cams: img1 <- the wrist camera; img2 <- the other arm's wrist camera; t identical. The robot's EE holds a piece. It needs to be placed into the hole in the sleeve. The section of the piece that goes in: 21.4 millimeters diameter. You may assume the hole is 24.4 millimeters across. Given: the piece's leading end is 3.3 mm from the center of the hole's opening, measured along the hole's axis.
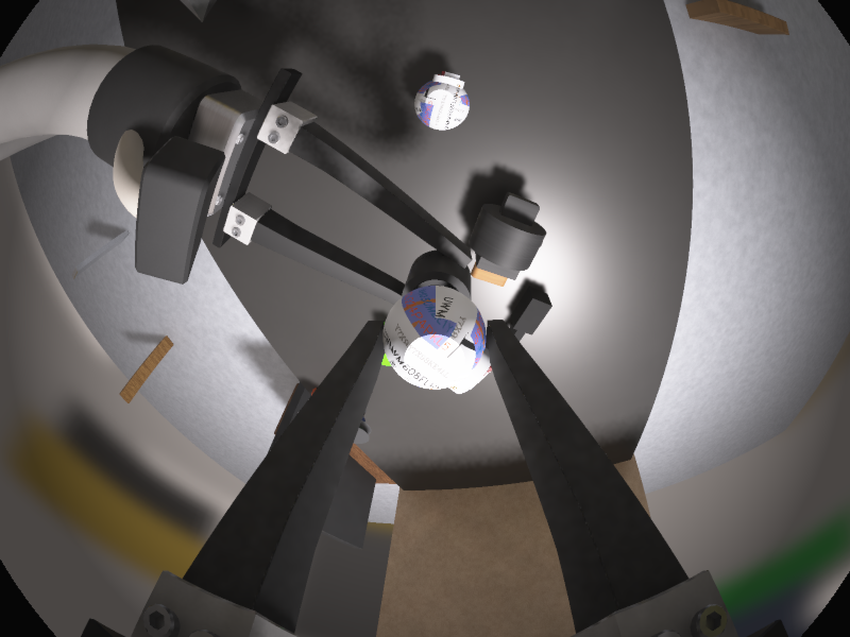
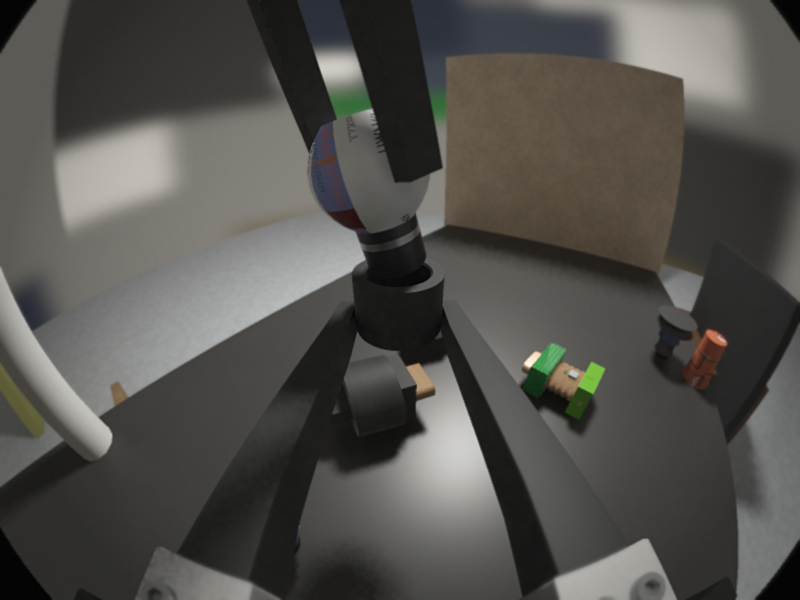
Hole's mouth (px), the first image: (436, 301)
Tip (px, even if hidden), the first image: (434, 305)
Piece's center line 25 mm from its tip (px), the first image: (434, 326)
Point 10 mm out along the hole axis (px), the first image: (434, 314)
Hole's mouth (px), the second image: (398, 270)
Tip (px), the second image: (398, 263)
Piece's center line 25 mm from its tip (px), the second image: (377, 198)
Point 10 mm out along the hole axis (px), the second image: (397, 245)
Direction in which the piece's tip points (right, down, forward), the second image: [0.26, 0.80, 0.54]
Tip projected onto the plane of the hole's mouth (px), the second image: (398, 271)
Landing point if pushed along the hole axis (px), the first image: (435, 301)
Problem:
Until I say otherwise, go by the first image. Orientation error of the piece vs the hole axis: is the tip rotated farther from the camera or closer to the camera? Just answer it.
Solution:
Farther
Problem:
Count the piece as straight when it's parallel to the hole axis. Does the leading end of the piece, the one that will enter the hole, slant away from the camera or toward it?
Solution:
away
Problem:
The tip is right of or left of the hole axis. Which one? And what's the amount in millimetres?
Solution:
0.4 mm left
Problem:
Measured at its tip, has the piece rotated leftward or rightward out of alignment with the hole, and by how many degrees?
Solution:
Leftward, 3.3°
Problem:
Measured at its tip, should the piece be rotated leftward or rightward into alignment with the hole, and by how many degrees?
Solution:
Rightward, 3.3°
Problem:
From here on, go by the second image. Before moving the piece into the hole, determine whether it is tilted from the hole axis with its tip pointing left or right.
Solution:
Right
